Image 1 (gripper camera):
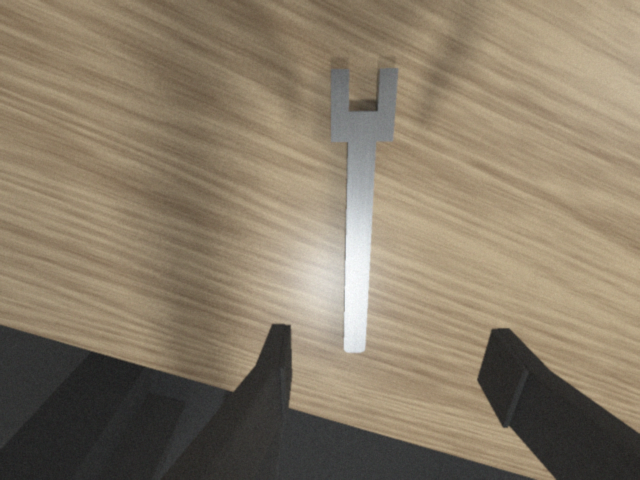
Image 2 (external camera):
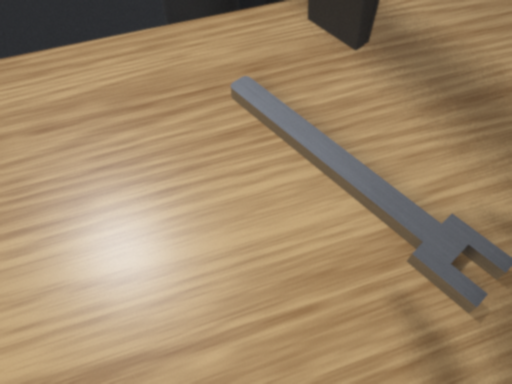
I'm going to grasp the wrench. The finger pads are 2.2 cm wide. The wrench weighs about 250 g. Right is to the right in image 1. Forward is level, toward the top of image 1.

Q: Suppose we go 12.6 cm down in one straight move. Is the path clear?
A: No
